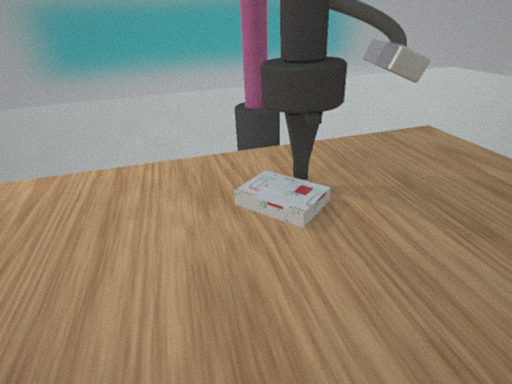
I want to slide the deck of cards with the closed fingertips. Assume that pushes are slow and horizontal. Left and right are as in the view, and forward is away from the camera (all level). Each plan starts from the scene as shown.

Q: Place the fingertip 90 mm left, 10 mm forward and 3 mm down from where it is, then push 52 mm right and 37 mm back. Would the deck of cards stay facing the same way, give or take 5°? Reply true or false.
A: true

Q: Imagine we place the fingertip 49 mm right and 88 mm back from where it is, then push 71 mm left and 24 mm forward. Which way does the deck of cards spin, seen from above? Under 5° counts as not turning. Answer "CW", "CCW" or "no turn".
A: CW

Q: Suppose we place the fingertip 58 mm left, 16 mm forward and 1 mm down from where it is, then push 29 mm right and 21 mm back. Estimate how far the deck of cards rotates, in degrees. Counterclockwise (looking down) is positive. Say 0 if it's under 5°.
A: -18

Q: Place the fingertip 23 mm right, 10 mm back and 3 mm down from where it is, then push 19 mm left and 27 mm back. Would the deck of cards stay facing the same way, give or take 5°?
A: No.

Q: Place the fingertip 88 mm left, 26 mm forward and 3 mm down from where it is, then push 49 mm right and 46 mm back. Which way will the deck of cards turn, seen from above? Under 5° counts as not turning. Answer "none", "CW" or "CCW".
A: none

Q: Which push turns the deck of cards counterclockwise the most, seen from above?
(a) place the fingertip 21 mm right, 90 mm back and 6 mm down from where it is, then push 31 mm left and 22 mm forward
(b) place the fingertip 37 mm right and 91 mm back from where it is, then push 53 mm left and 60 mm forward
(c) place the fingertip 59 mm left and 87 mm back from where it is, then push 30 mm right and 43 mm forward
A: (b)

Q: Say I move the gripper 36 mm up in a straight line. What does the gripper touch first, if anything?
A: Nothing

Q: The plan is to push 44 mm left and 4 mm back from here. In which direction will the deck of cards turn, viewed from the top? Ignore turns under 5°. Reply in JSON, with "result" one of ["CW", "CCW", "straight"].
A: {"result": "CCW"}

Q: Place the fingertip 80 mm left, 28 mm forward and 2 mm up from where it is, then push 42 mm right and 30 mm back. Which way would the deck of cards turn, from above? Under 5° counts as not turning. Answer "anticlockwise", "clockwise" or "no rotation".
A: clockwise

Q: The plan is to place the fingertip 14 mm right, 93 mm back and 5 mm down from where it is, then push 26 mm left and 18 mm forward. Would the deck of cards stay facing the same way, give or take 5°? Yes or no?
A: No
